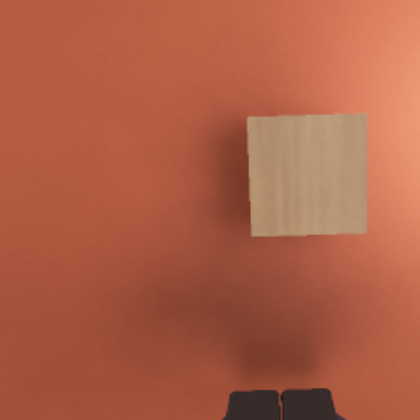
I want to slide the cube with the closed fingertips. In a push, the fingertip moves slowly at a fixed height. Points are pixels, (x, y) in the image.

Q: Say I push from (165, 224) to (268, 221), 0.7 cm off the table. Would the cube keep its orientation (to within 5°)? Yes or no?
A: No
